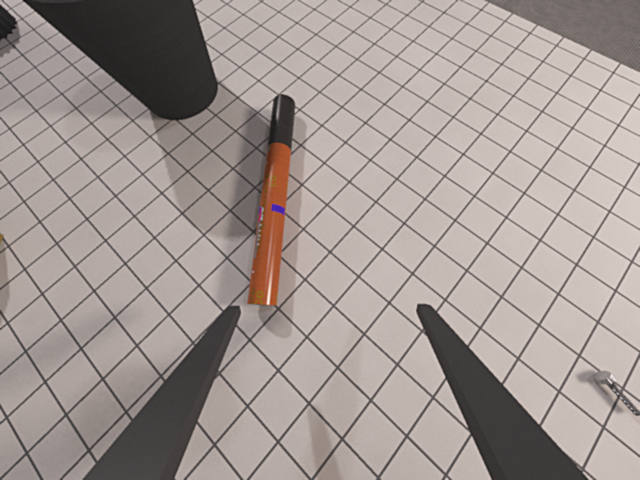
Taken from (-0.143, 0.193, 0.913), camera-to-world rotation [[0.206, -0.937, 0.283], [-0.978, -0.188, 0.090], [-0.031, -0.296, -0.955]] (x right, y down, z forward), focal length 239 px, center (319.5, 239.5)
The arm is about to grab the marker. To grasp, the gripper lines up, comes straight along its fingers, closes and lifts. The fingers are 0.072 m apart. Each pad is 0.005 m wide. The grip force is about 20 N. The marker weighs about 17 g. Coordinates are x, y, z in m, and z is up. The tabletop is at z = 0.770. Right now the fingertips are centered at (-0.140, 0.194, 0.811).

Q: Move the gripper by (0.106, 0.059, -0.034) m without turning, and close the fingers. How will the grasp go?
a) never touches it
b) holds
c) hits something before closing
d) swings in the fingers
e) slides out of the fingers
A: b

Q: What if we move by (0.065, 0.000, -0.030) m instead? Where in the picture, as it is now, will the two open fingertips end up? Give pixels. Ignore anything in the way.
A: (289, 201) and (408, 199)

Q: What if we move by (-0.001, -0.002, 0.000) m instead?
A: (244, 312) and (421, 311)
